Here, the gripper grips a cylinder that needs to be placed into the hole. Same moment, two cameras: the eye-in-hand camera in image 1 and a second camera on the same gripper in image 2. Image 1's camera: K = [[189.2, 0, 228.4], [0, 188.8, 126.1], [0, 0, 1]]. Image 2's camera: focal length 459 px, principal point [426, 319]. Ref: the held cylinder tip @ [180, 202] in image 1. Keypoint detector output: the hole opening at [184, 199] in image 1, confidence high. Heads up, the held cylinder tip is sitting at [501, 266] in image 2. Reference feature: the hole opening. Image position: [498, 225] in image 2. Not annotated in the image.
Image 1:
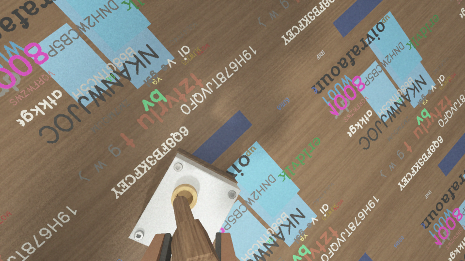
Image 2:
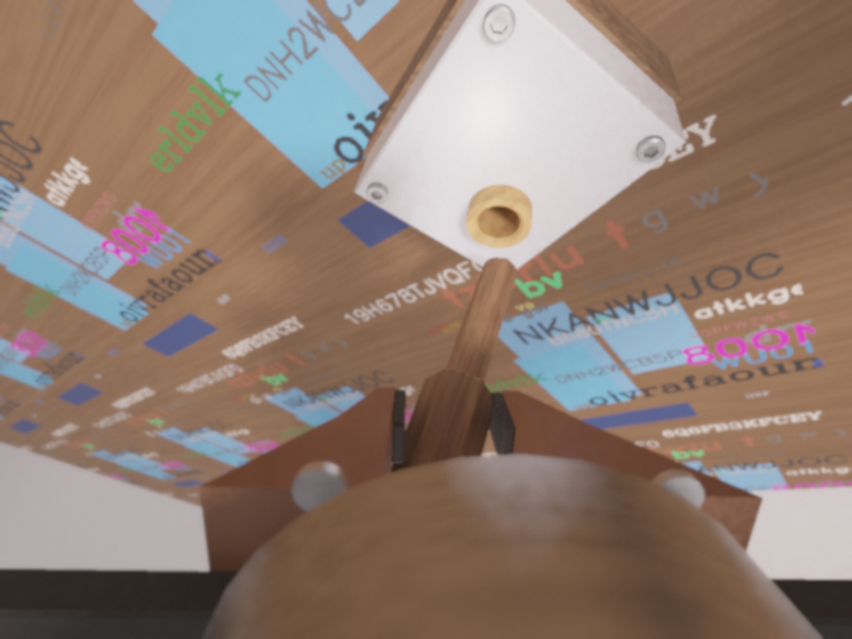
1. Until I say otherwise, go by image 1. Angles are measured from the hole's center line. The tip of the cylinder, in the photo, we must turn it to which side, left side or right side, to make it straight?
right

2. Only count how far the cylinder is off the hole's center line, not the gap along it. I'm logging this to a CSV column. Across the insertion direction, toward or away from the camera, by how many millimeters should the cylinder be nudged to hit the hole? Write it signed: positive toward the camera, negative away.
-2.8

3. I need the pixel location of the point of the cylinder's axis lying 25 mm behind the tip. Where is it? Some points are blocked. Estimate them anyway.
[185, 220]

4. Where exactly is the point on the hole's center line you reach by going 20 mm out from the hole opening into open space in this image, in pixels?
[182, 212]

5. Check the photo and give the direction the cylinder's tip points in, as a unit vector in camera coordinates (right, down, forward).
[-0.35, -0.01, 0.94]

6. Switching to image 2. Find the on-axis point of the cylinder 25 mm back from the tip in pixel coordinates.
[477, 339]

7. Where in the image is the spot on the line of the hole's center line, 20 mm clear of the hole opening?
[493, 278]

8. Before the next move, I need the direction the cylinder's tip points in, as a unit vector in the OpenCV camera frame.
[0.32, -0.76, 0.56]

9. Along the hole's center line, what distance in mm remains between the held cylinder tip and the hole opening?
12.5 mm

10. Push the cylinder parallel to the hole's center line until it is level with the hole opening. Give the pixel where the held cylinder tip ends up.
[503, 234]

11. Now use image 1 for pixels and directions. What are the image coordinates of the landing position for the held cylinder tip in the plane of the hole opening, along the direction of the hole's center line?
[181, 195]

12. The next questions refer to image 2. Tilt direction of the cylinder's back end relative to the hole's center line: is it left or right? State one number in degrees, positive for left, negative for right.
9.8

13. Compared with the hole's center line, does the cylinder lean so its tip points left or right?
right
